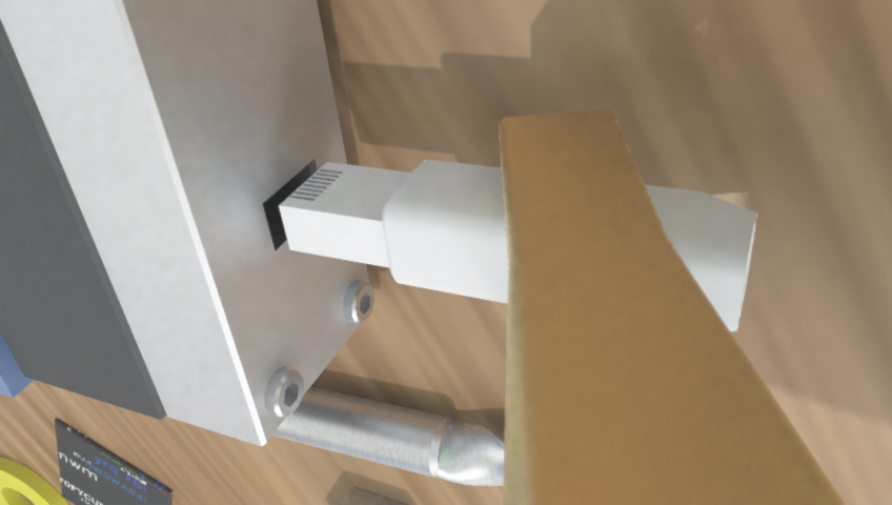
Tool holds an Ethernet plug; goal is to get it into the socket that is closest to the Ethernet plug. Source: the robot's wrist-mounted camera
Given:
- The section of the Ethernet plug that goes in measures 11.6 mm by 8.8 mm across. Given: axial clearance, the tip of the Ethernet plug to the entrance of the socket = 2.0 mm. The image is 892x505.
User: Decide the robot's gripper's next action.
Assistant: It's lined up and straight, so guide it straight in.
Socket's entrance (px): [295, 203]
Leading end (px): [307, 204]
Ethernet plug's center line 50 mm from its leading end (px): [703, 264]
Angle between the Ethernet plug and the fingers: 68 degrees
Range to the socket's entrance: 10.5 cm
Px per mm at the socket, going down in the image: 7.6
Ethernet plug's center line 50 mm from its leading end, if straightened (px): [702, 268]
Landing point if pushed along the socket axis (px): [295, 202]
